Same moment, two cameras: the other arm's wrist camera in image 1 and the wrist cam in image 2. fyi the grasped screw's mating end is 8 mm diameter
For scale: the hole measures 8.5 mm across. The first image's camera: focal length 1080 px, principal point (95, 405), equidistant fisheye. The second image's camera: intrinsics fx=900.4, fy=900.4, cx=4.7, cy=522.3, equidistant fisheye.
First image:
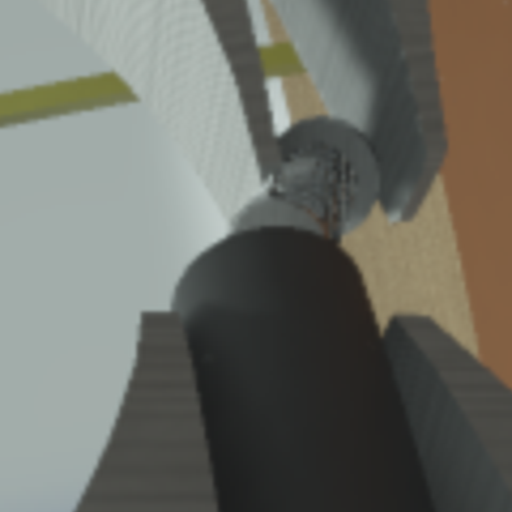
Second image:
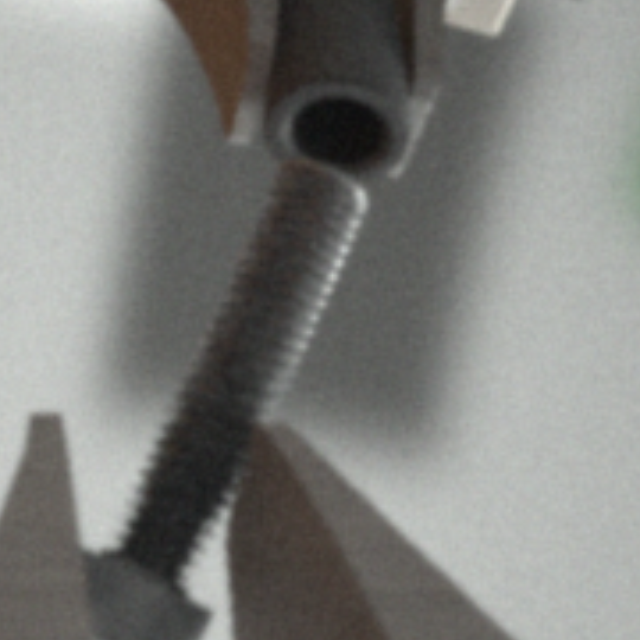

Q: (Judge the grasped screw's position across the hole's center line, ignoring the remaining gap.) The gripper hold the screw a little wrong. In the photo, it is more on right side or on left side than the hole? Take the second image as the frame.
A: Left side
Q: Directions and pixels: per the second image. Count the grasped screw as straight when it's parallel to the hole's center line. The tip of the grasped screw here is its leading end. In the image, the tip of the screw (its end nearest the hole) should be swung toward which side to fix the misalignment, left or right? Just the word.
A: left
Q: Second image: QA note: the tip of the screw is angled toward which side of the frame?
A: Right
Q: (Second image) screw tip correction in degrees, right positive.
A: -21
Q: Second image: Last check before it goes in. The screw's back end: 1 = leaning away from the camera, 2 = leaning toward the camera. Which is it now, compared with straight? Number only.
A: 1
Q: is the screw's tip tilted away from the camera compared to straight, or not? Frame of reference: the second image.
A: no
